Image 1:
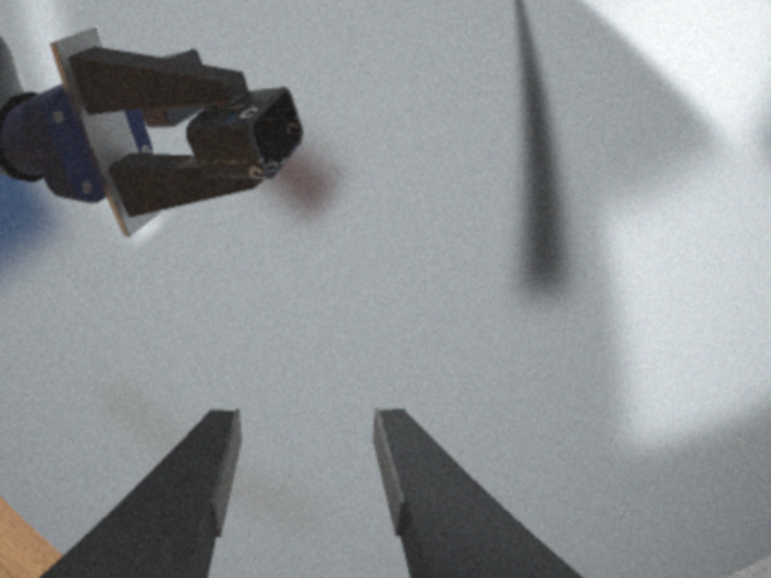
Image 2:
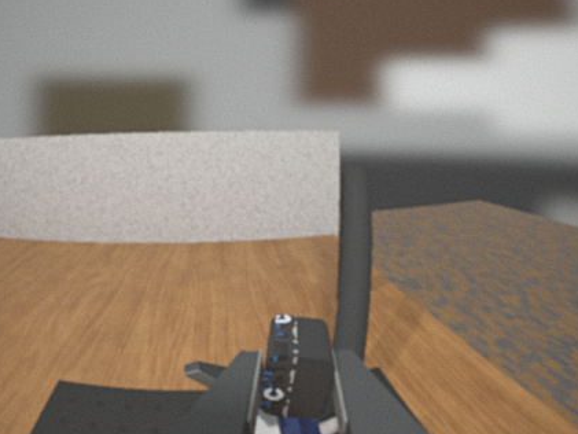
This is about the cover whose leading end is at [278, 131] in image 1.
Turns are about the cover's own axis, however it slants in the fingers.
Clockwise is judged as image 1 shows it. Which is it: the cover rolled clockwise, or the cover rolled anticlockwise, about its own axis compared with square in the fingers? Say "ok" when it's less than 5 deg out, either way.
Anticlockwise
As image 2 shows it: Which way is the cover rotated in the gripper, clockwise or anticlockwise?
Clockwise
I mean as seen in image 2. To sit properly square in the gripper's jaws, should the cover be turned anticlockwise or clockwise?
Anticlockwise
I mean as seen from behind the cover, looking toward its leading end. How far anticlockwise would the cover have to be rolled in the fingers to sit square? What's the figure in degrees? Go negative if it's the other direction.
8
